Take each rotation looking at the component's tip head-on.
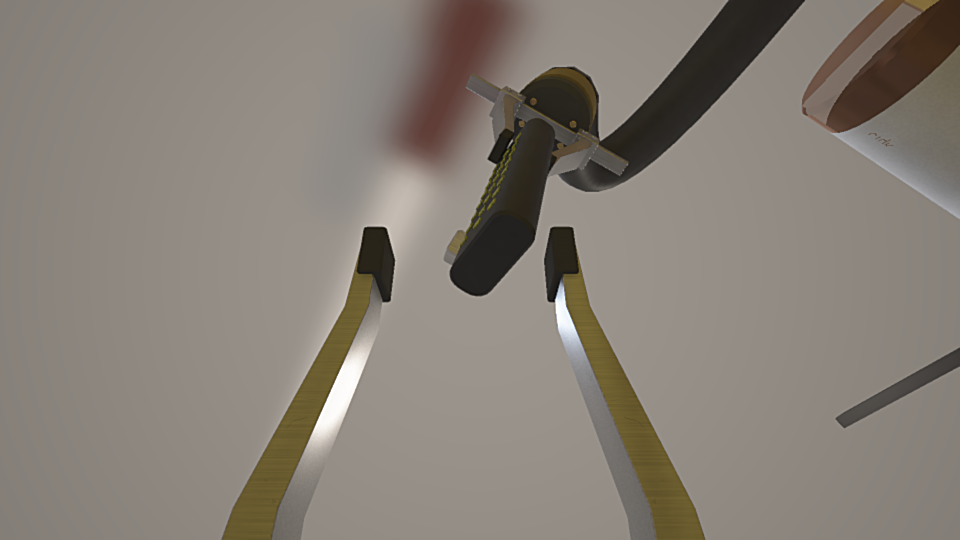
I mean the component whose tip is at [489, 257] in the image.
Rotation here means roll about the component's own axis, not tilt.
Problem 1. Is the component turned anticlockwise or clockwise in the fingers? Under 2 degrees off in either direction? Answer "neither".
Clockwise
